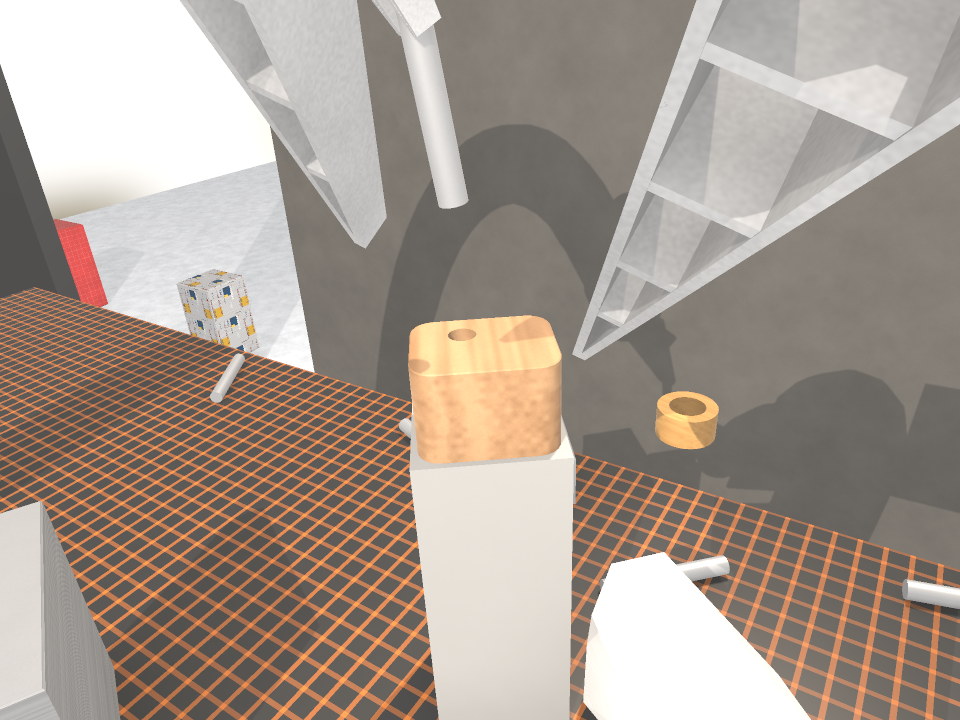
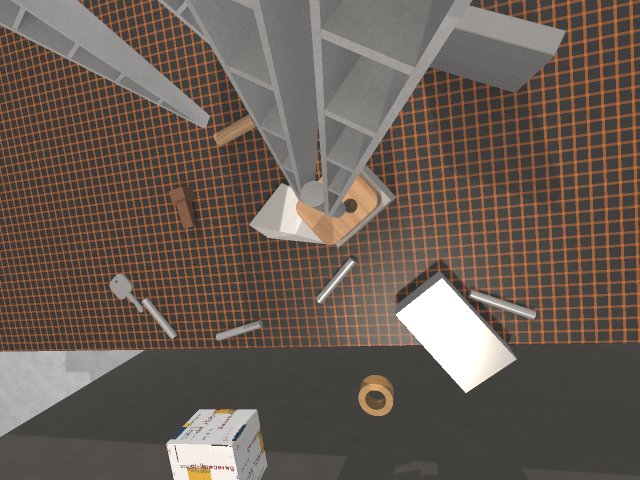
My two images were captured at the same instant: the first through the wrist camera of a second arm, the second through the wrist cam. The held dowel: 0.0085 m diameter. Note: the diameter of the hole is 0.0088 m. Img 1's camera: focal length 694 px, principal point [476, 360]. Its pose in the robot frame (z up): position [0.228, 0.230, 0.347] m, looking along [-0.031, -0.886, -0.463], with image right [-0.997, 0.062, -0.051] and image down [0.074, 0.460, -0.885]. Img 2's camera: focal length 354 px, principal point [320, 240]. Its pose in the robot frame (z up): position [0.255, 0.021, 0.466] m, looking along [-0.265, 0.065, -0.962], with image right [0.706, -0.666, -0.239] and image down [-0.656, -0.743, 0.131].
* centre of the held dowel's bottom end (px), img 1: [453, 202]
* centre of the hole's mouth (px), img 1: [462, 334]
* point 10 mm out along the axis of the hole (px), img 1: [460, 304]
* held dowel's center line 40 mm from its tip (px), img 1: [421, 50]
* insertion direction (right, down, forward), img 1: [0.05, 0.88, 0.46]
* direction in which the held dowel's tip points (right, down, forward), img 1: [0.18, 0.84, 0.51]
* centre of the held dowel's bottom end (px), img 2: [336, 209]
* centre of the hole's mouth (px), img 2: [350, 205]
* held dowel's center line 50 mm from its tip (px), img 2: [318, 197]
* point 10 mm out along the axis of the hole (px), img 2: [347, 206]
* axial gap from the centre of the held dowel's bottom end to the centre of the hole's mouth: 41 mm
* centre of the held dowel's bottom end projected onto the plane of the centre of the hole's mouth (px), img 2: [350, 206]
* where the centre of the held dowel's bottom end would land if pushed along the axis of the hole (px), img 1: [462, 334]
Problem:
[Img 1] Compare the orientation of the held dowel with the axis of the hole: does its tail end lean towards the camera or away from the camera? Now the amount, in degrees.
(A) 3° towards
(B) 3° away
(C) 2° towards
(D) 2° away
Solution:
A
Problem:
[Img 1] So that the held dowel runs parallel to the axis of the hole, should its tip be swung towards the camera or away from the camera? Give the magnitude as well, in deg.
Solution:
towards, 3°
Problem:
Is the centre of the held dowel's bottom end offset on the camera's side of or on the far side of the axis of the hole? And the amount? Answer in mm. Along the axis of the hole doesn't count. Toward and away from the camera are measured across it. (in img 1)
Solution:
0 mm
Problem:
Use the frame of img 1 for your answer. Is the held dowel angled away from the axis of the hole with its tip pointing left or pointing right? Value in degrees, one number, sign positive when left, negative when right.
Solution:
-8
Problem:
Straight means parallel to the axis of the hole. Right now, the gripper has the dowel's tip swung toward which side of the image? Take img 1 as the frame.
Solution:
Right
